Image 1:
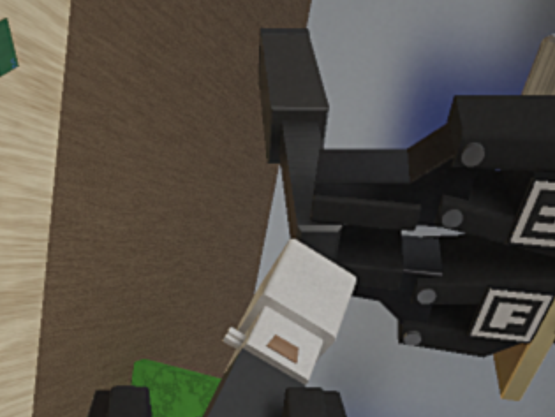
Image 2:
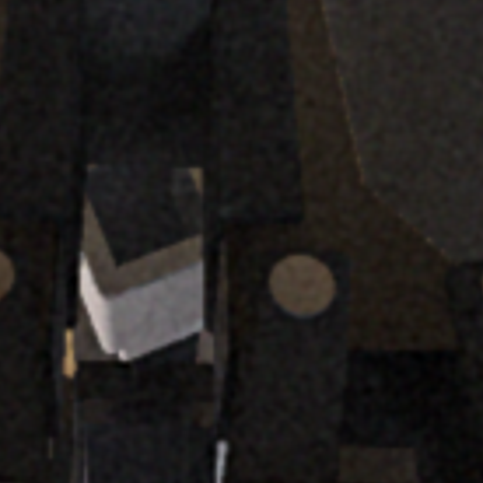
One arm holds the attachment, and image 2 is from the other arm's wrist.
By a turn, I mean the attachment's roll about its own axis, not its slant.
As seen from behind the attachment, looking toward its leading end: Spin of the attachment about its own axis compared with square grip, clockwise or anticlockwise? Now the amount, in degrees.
22.9 degrees clockwise
